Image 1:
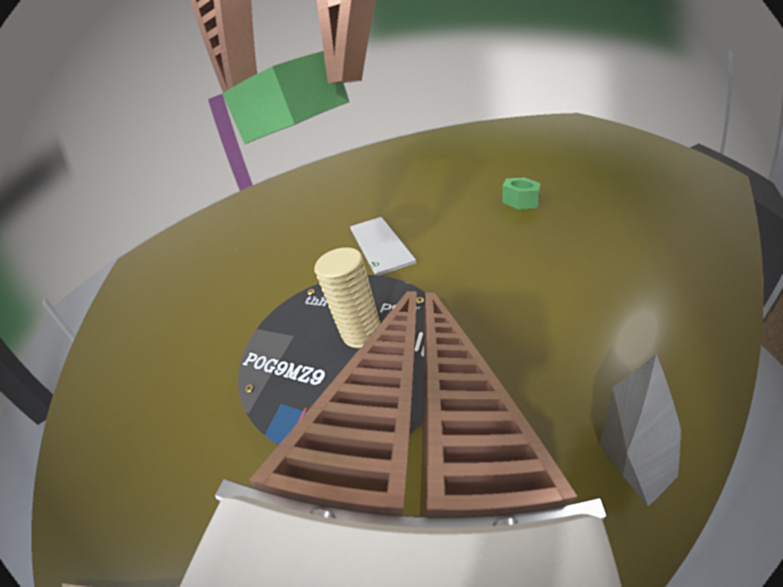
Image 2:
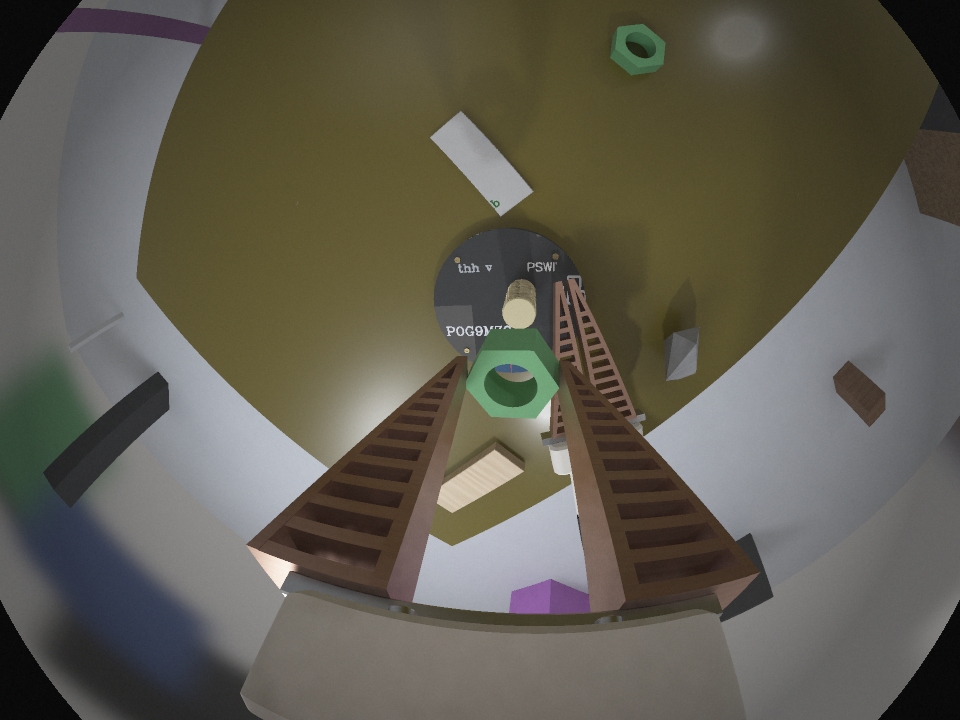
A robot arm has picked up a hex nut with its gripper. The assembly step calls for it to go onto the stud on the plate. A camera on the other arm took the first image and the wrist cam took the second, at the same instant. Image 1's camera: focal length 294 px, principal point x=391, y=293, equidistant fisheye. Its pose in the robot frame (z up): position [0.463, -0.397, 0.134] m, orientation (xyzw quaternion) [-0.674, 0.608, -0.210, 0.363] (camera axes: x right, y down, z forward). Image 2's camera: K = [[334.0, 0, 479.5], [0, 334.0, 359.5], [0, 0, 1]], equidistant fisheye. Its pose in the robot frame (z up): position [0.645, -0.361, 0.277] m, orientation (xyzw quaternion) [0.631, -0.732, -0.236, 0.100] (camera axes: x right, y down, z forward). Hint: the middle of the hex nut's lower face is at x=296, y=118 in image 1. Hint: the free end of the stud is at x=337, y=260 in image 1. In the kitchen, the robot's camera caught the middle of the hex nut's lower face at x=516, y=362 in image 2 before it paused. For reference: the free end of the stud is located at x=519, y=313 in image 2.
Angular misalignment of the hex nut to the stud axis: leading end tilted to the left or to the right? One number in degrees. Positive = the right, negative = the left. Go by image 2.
3

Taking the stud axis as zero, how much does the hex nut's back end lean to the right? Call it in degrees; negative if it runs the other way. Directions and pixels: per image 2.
-3

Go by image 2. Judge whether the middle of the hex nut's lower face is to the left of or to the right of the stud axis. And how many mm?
2 mm right

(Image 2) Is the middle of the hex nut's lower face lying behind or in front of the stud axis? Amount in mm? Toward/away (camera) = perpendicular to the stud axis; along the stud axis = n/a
1 mm behind

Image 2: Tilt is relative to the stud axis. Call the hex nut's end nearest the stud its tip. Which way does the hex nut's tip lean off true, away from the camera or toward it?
Toward

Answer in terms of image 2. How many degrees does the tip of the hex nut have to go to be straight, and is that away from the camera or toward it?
5°, away from the camera

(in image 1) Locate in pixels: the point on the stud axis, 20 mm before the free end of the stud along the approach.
x=325, y=223

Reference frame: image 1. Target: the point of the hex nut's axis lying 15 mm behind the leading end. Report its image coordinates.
x=283, y=83

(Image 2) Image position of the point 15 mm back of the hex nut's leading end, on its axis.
x=512, y=379

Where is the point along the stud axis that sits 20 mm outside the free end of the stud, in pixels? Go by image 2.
x=517, y=324

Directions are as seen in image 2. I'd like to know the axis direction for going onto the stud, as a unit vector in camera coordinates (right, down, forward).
[0.15, -0.47, 0.87]

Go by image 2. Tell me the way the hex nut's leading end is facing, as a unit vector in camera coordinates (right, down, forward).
[0.21, -0.54, 0.82]

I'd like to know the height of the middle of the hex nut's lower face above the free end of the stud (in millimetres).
67

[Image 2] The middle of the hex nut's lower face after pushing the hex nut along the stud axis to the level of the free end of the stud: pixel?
x=521, y=315

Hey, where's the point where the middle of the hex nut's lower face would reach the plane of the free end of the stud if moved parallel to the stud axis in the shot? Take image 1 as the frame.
x=339, y=262
